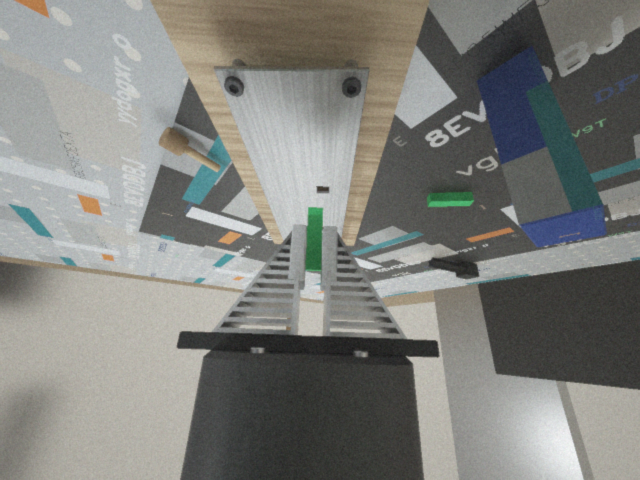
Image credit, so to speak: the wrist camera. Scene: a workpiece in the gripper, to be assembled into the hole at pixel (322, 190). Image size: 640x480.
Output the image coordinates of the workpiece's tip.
x=315, y=209
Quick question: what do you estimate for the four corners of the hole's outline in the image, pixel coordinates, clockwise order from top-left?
x=316, y=186, x=329, y=186, x=329, y=193, x=316, y=193
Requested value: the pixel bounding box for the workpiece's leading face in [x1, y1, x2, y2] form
[308, 206, 323, 212]
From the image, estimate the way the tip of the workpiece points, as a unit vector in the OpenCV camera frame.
[0.03, -0.98, 0.19]
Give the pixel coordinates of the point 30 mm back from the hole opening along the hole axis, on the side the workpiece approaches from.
x=321, y=235
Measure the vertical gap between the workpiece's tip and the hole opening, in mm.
26 mm
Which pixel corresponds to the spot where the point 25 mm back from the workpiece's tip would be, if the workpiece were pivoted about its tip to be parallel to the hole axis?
x=313, y=259
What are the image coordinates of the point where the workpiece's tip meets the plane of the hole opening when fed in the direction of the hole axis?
x=317, y=165
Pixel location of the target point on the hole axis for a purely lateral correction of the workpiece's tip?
x=321, y=229
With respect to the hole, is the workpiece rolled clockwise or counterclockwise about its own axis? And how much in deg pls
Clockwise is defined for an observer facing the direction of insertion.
Unclear from this view: somewhere between 19° clockwise and 13° counterclockwise. A closer look or another angle would help.
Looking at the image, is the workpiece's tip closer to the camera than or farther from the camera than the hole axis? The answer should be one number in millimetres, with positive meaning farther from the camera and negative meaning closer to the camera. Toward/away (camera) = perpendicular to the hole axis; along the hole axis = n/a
-23
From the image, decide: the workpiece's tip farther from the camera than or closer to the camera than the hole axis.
closer
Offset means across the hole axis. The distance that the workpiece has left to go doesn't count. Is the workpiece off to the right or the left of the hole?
It's off to the left.
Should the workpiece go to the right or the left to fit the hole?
It should go to the right.
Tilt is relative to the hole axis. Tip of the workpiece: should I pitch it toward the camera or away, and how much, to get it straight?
Away, 11°
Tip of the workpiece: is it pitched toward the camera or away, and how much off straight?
Toward, 11°
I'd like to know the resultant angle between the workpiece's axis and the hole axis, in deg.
11°
